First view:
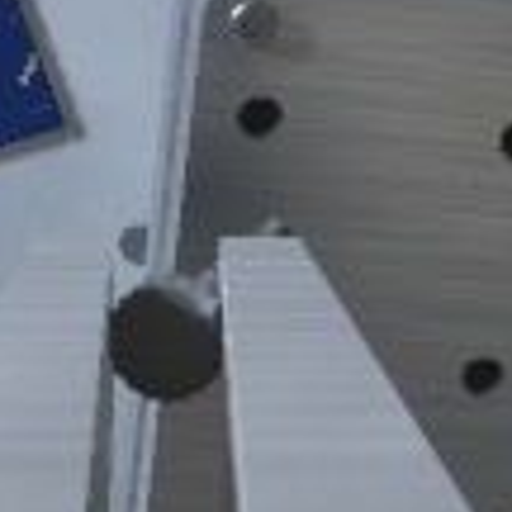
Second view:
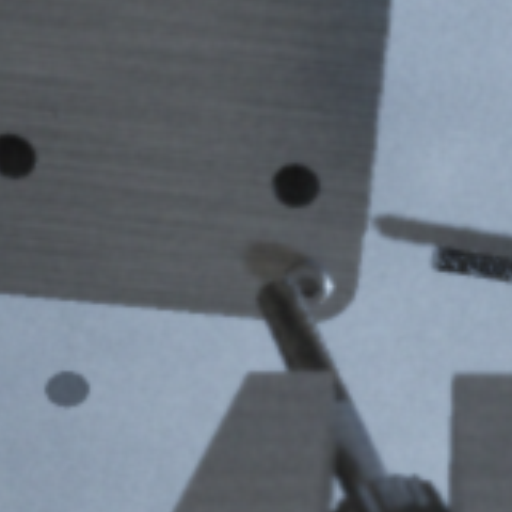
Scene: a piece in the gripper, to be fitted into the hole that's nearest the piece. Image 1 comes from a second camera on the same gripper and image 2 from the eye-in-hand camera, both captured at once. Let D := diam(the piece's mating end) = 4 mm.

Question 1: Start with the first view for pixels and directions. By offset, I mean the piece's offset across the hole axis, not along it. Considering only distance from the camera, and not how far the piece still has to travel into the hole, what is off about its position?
It is too far from the camera

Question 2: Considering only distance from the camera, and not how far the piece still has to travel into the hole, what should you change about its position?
Move it closer to the camera

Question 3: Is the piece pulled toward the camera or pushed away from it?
pushed

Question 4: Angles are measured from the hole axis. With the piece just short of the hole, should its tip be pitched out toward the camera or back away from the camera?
Out toward the camera

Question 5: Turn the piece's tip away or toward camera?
toward

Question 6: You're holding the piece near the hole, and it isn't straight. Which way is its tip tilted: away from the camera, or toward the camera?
away

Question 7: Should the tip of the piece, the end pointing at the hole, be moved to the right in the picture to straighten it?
No
